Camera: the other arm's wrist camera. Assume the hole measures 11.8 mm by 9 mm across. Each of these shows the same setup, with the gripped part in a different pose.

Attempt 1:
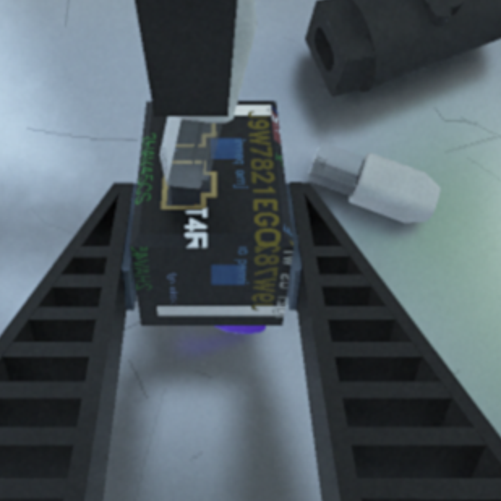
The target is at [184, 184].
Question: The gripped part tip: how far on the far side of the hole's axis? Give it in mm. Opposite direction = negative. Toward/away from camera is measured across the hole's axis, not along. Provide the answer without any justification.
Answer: -1.1
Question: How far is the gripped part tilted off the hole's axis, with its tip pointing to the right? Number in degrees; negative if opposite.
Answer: -14
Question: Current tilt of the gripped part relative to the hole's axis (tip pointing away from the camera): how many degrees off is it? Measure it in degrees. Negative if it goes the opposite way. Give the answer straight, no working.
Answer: -15
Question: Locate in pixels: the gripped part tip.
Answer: [179, 172]

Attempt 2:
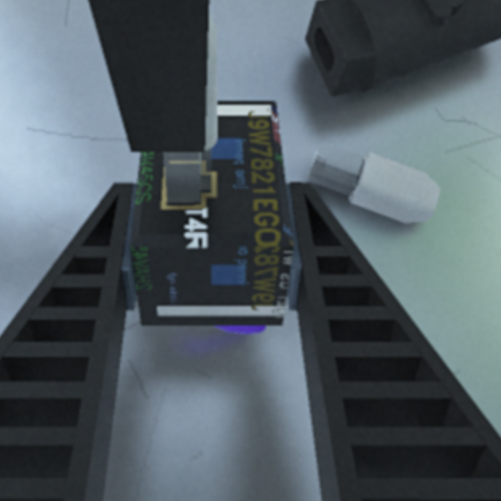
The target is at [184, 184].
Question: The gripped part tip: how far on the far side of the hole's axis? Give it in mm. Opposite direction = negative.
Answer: 0.0
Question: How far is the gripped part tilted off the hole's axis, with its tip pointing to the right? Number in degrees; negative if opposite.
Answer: 0
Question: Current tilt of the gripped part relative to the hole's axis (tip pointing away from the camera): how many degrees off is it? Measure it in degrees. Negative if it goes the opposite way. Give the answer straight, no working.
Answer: 0
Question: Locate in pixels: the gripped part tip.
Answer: [184, 181]

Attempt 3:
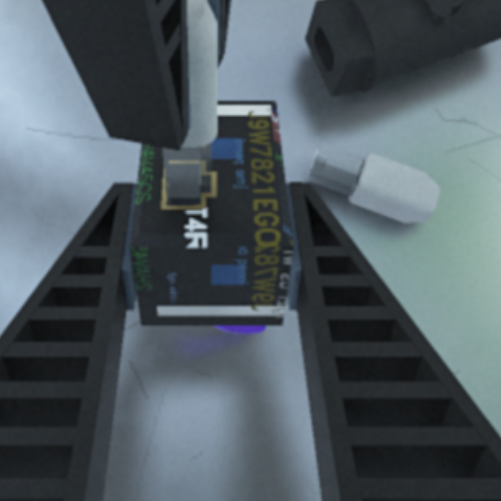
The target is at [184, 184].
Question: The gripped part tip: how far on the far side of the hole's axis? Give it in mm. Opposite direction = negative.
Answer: 0.0
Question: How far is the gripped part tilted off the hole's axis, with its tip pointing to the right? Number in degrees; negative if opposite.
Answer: 0
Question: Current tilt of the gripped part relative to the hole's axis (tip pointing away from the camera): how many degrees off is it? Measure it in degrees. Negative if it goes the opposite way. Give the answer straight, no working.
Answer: 0
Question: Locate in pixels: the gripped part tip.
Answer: [184, 177]

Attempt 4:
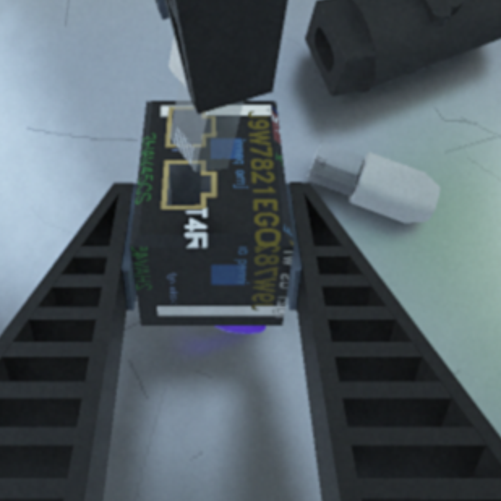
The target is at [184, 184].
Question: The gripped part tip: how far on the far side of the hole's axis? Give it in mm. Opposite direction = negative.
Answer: -4.3
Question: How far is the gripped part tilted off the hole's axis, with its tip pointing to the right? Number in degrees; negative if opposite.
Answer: -12
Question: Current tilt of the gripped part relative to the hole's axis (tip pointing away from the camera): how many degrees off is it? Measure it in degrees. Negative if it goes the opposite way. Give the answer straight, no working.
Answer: -11
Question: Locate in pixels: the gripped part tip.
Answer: [197, 153]

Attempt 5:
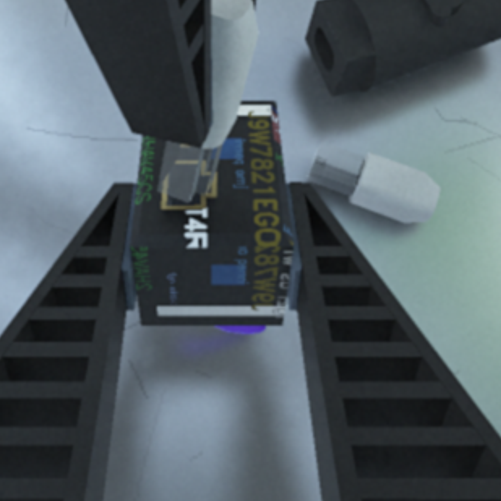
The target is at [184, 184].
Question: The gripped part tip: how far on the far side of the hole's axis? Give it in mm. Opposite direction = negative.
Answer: -1.5
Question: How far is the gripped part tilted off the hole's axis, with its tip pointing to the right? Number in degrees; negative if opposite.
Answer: -11
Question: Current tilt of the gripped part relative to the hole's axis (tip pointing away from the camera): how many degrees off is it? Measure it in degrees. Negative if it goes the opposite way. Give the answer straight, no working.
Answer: -3
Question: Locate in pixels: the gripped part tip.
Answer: [183, 180]

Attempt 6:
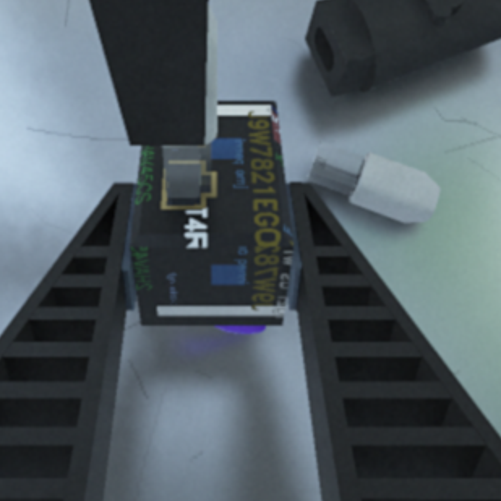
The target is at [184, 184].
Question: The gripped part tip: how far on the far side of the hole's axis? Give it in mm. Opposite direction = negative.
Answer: 0.0
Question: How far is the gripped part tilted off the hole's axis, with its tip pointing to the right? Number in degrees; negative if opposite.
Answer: 0
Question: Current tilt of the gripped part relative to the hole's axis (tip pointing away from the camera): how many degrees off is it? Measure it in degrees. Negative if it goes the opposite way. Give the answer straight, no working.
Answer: 0
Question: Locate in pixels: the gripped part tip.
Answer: [184, 177]

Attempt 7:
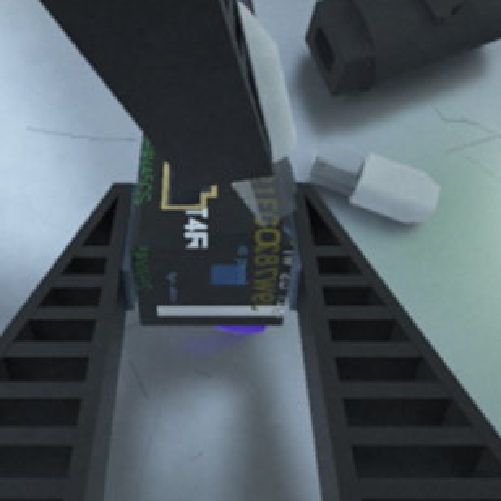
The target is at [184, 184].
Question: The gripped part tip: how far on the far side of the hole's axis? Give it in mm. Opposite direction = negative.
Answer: -13.3
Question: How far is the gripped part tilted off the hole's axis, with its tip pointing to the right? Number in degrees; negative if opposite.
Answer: +14
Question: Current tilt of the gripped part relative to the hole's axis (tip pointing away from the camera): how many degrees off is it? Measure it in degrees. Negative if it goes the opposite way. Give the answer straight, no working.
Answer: +3
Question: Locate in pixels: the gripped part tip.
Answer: [264, 198]

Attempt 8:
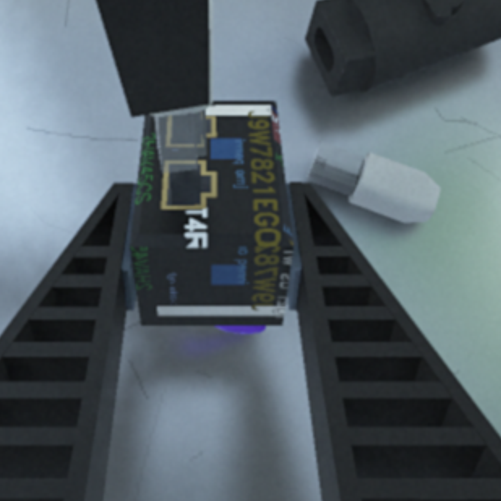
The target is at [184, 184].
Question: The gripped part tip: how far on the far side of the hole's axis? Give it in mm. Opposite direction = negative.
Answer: -1.0
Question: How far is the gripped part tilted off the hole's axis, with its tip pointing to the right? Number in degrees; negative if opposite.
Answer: 0
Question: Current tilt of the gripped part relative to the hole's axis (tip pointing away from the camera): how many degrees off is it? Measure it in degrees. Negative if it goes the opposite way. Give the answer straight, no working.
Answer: 0
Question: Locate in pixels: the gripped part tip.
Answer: [176, 151]
